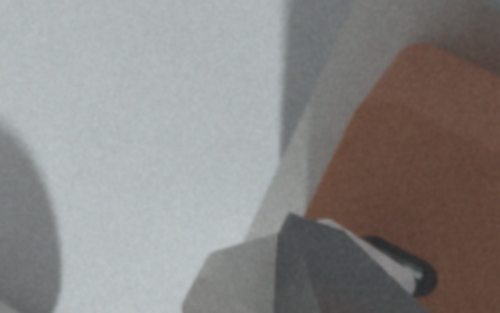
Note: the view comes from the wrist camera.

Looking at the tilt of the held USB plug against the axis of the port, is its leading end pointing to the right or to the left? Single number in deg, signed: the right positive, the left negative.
13
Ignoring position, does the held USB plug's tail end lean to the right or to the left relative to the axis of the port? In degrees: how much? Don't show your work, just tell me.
Left, 13 degrees
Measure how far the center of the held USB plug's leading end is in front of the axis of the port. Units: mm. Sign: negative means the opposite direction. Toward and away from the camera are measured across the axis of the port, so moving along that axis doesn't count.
1.6
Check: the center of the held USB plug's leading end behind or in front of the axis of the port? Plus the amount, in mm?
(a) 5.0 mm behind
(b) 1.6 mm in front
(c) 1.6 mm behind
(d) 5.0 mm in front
b
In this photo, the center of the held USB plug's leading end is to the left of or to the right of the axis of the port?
Left
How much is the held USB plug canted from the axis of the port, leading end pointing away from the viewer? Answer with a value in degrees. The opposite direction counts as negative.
9
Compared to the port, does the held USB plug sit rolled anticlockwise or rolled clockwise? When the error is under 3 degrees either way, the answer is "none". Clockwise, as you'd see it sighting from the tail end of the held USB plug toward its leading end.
none
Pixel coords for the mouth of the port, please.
(395, 266)
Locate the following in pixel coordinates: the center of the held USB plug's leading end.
(377, 259)
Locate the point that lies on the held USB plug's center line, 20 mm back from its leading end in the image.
(317, 285)
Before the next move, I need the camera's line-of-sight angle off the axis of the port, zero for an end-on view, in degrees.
24 degrees
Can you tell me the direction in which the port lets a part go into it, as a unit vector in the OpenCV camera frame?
[0.36, -0.24, 0.90]
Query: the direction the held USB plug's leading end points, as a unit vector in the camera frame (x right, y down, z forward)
[0.49, -0.01, 0.87]
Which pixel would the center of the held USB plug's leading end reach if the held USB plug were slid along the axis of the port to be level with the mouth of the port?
(383, 247)
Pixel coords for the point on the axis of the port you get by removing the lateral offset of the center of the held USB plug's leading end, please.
(389, 278)
